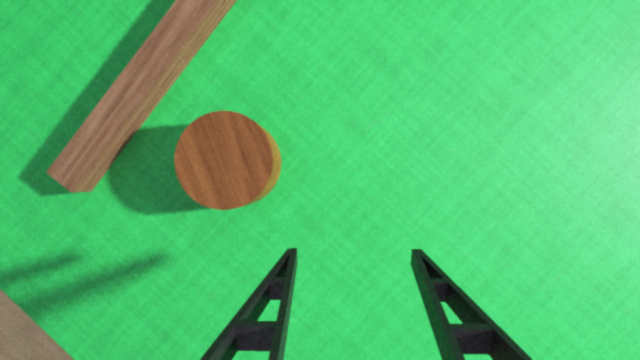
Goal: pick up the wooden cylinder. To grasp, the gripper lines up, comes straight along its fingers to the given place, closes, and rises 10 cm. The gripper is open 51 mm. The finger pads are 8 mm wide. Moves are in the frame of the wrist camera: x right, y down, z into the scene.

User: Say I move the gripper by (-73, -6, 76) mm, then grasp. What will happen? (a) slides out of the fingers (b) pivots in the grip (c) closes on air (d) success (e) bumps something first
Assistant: c
